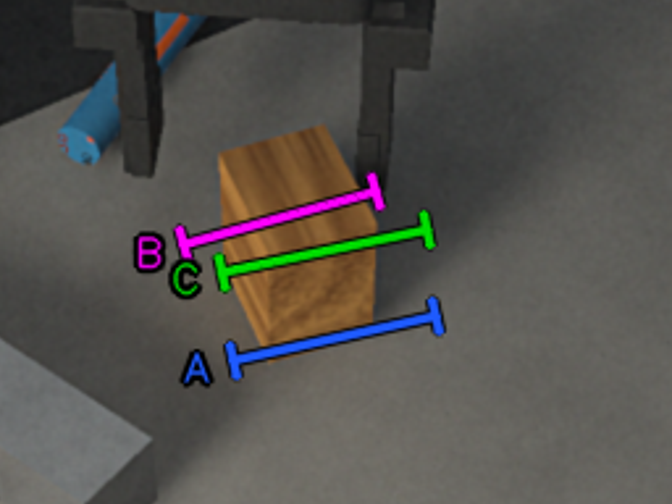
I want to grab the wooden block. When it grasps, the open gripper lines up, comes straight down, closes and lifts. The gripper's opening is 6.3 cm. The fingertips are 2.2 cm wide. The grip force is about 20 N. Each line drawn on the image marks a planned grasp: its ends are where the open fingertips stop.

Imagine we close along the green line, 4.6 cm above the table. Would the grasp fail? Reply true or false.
false
